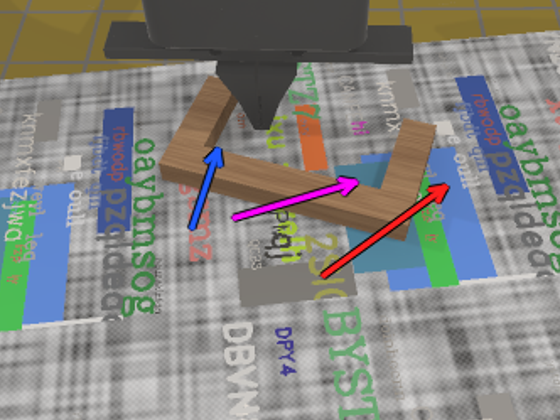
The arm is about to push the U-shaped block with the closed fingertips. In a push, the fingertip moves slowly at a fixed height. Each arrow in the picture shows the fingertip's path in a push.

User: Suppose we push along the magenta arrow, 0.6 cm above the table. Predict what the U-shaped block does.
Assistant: It slides, and turns counterclockwise by about 20° (seen from above).

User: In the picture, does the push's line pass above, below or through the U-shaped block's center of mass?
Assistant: Below it

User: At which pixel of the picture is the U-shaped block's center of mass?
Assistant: [293, 166]

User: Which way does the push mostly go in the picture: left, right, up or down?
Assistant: right

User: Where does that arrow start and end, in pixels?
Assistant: From [234, 217] to [354, 182]
